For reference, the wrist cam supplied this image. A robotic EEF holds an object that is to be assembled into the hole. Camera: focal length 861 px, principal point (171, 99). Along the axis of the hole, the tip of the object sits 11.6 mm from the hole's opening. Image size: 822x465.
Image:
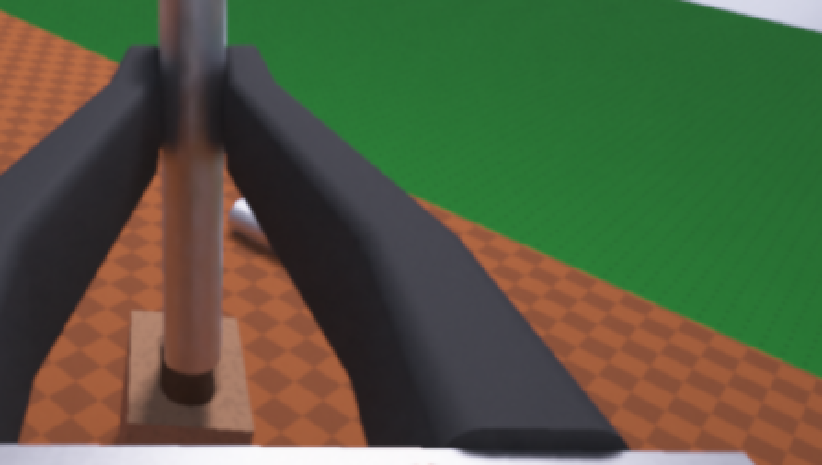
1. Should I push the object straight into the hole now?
No. Swing the object's upper end 6.8° right, pivoting on its tip. Roll it 2.8° counterclockwise, as seen from its upper end. Shift the object 4.8 mm away from the camera. Then slide it straight in.
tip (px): (192, 337)
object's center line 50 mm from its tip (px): (192, 137)
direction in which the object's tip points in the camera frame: [0.01, 0.94, 0.34]
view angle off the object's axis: 54.4°
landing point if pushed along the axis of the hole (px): (186, 378)
